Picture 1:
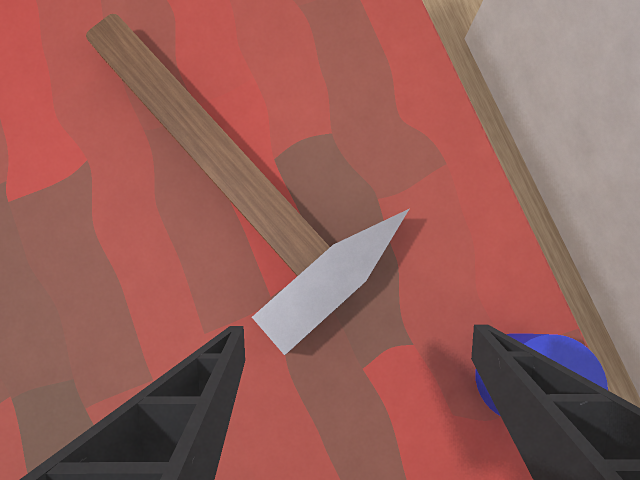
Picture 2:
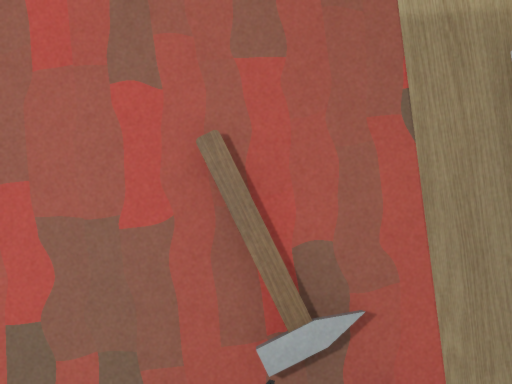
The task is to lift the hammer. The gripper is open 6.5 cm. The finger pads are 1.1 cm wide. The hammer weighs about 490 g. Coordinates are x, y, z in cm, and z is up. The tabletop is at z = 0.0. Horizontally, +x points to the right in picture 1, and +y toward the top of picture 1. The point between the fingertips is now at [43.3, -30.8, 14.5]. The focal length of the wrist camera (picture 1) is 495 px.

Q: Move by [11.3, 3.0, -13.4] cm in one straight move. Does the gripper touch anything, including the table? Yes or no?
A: No

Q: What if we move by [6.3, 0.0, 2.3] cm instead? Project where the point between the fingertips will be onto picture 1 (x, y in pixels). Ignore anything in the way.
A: [629, 346]

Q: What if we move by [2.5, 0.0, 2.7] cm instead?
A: [472, 346]

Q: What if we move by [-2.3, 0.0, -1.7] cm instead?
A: [281, 340]

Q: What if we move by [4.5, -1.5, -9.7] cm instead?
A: [439, 368]
